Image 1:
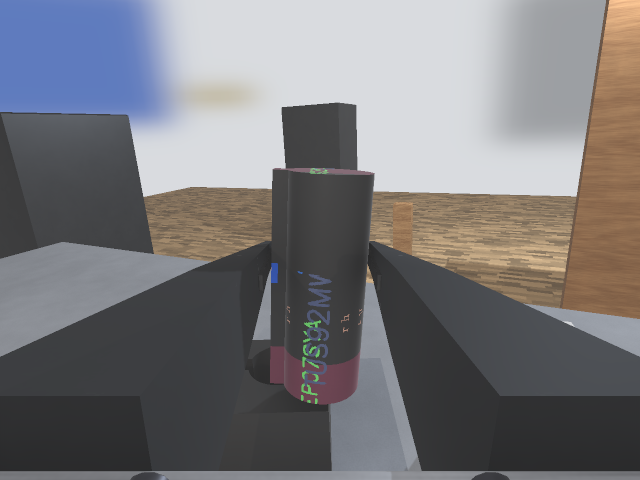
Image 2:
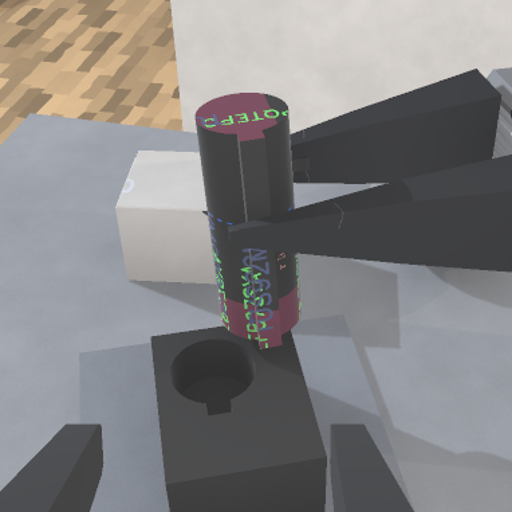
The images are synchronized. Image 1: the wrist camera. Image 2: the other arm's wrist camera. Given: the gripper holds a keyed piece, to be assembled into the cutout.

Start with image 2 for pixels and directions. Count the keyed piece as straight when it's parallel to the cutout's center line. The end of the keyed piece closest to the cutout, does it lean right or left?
It leans right.
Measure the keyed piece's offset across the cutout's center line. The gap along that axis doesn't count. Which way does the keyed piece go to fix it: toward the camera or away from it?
Toward the camera, 21.4 mm.
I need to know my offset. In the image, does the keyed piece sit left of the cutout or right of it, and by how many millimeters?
Right of it, 19.7 mm
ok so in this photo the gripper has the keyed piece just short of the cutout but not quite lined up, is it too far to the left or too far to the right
too far to the right
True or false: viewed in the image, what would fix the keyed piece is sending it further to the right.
False
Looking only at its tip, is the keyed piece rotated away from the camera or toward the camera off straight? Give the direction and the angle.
Toward the camera, 5°
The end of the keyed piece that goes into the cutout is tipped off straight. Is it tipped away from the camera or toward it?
toward
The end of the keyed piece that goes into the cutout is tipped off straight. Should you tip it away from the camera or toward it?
away
